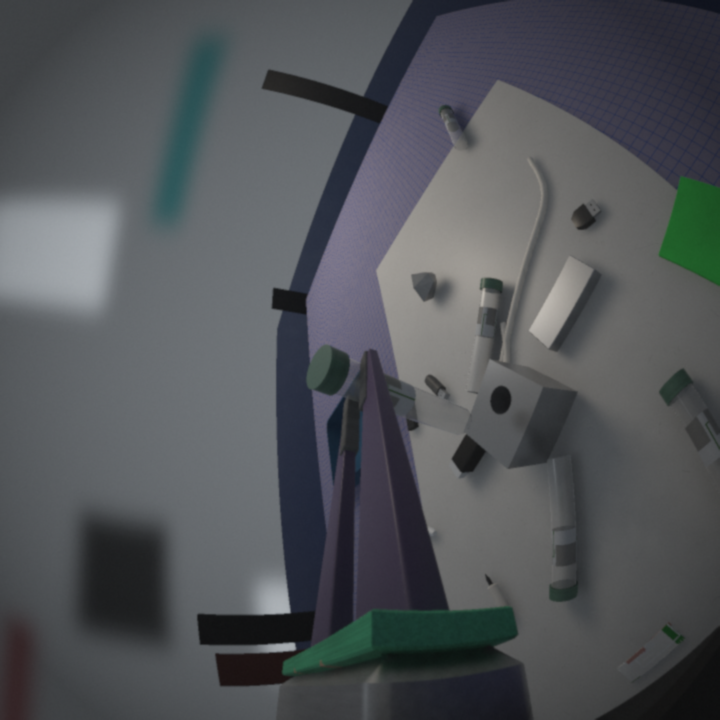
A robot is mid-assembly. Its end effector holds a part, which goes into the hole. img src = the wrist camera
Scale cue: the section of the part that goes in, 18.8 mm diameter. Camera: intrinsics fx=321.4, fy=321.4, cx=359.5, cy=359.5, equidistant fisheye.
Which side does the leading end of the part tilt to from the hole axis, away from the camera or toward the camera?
Away
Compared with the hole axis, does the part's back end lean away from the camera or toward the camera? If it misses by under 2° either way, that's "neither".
Toward
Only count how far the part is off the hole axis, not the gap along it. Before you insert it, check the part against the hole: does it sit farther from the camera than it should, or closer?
Farther
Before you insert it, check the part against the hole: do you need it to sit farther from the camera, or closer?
Closer
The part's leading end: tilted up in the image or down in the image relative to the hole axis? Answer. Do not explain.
Down
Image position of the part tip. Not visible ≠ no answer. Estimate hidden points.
[460, 421]
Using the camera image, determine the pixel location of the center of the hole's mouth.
[500, 400]
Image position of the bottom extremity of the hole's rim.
[499, 414]
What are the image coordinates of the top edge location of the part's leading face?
[463, 409]
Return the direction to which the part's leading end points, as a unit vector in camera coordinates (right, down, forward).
[0.79, 0.35, 0.50]
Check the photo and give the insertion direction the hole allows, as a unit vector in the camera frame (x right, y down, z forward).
[0.91, 0.13, 0.39]
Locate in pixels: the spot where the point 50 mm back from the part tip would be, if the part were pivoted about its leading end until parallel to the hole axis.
[397, 419]
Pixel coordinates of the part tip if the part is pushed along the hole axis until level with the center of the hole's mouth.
[493, 422]
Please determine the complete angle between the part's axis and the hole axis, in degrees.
15.9°
